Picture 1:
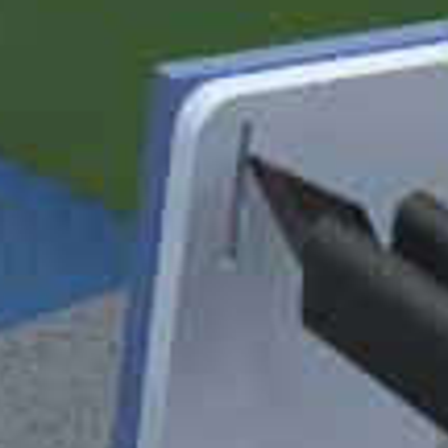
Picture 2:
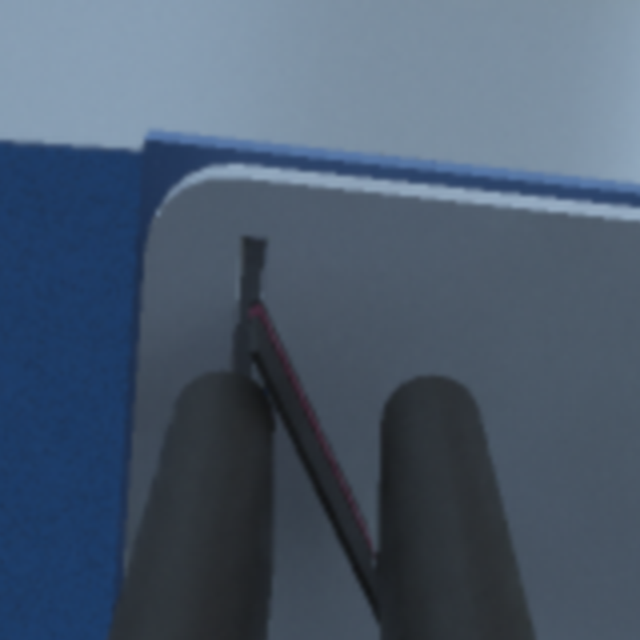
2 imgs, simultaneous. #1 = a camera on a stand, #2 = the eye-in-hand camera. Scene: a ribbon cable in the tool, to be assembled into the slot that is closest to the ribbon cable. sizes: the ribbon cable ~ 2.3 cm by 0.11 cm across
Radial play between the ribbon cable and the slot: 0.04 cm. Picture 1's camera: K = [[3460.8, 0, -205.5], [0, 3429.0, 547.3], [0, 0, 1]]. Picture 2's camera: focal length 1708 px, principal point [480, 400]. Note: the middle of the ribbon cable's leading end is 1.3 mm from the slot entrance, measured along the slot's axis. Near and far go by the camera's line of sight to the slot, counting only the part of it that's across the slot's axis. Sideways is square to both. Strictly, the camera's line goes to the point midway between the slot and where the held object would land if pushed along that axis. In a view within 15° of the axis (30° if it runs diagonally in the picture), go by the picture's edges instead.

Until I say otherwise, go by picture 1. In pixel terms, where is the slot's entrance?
[239, 195]
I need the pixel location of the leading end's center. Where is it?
[275, 212]
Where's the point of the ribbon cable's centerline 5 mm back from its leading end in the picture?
[295, 220]
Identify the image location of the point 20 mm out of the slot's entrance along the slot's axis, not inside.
[313, 248]
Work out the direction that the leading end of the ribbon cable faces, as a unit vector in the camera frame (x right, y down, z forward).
[-0.48, -0.35, 0.80]
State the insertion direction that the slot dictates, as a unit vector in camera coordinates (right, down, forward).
[-0.45, -0.48, 0.75]
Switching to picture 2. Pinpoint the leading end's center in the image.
[310, 416]
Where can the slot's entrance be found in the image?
[243, 370]
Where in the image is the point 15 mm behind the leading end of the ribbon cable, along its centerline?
[315, 452]
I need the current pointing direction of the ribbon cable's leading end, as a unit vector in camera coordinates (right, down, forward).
[-0.12, -0.19, 0.97]
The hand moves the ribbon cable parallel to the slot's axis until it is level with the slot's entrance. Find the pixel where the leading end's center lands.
[310, 411]
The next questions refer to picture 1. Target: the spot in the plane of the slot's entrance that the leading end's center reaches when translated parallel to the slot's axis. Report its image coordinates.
[270, 208]
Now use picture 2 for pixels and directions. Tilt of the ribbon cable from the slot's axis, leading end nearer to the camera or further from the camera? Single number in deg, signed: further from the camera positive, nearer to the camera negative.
8
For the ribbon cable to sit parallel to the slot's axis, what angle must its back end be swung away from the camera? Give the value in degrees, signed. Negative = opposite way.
8
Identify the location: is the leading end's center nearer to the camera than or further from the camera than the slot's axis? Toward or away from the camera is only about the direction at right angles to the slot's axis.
Further
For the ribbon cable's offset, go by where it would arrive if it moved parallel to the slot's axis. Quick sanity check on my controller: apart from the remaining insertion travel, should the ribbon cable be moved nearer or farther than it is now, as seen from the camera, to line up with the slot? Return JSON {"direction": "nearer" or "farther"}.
{"direction": "nearer"}
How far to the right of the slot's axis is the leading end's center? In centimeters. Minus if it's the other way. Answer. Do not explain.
0.6
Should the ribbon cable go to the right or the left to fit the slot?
It should go to the left.
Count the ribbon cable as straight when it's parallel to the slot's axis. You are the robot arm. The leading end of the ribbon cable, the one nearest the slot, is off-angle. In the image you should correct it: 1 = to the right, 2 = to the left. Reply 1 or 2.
1
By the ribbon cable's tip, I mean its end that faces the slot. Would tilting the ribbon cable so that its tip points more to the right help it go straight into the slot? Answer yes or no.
yes
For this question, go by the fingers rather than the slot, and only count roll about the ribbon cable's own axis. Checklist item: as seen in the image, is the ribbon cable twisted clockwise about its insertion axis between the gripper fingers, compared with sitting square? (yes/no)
No
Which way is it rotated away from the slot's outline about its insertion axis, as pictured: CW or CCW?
CCW
